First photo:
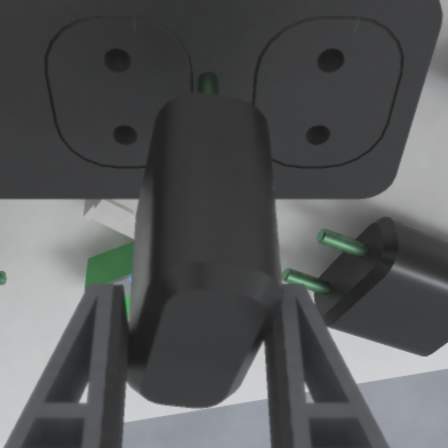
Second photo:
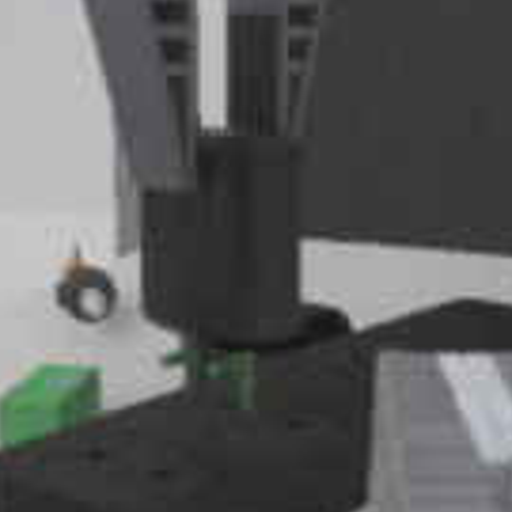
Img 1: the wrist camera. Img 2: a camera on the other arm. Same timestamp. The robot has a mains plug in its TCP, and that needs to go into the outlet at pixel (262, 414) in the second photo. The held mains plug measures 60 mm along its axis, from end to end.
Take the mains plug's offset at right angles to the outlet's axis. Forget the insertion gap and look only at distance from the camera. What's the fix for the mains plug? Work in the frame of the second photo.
Move it away from the camera.
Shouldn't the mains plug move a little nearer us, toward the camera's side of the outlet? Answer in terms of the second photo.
No
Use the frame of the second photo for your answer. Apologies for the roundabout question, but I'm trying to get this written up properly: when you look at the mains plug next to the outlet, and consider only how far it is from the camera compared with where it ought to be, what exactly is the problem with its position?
It's too close to the camera
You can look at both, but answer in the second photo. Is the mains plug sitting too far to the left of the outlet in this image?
Yes
